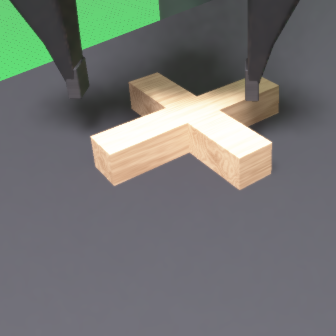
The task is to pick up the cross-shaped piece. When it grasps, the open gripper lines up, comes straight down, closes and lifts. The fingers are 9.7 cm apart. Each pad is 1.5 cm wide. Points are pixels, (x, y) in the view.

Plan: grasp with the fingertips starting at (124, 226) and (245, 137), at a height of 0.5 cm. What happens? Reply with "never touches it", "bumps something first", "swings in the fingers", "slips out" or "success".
success
